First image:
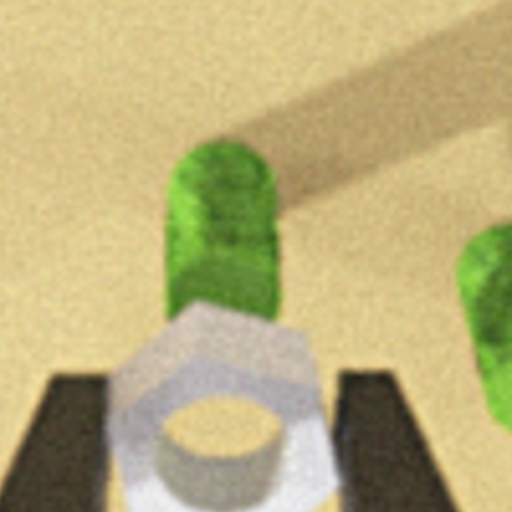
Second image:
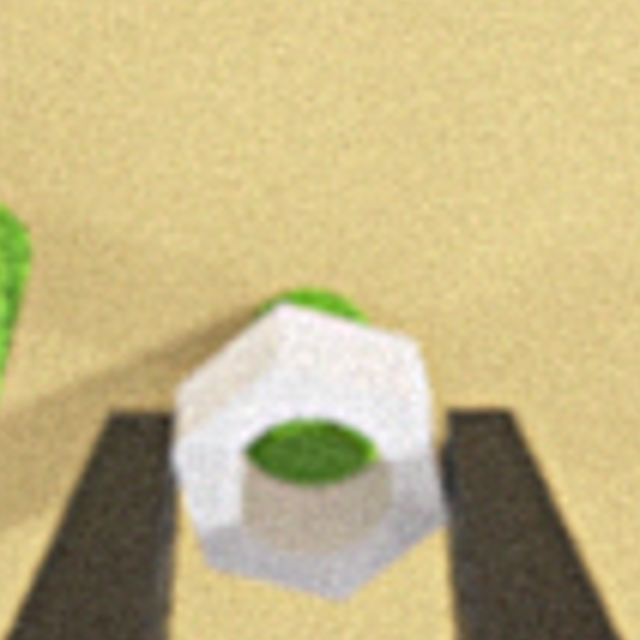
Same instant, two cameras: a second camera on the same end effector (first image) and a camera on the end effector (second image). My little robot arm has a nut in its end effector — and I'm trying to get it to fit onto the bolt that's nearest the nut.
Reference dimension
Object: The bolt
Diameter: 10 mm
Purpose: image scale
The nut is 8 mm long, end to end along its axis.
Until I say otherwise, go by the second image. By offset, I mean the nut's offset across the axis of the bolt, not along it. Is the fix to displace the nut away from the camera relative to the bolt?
Yes
